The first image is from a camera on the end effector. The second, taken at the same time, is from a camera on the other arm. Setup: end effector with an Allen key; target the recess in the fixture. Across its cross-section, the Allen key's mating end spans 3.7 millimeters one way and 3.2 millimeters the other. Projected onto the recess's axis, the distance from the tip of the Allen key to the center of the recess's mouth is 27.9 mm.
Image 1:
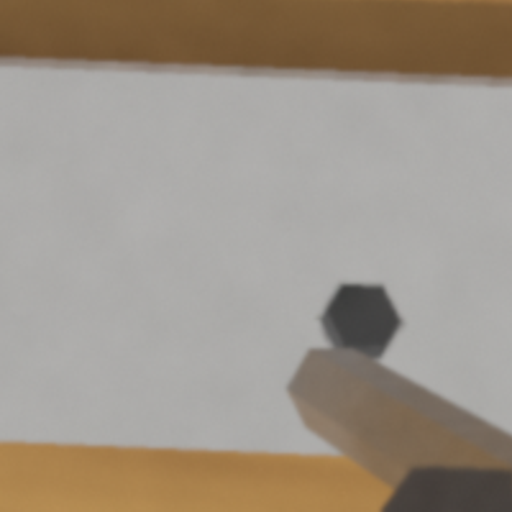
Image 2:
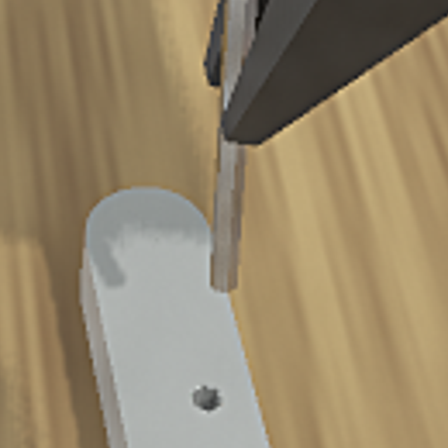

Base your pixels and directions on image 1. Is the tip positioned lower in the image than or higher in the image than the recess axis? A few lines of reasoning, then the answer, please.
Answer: Tip at (327, 386), recess at (361, 321)
Gap along the axis ≈ 27.9 mm
Pushed straight in, it lands at (363, 293)
Its miss has a component of 28.1 px up in the image
Scale that way ≈ 18.26 px/mm
Offset = 28.1 / 18.26 = 1.5 mm
=> Higher
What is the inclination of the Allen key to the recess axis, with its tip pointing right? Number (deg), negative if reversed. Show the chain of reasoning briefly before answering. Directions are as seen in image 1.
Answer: Tip at (327, 386)
10 mm back along its center line: (409, 437)
If it were straight, that would be at (307, 436)
The difference has a component of 100.7 px right
At about 27.09 px/mm, that's 100.7 / 27.09 = 3.7 mm
Its back end leans asin(3.7 / 10) = 22° that way, so its tip points left
=> -22
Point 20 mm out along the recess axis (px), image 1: (336, 388)
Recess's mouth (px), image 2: (206, 397)
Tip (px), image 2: (223, 287)
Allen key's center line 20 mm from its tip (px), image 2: (231, 148)
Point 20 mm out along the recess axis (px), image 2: (226, 320)
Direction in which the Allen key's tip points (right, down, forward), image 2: [0.04, 0.82, 0.58]
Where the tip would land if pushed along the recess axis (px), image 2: (196, 398)
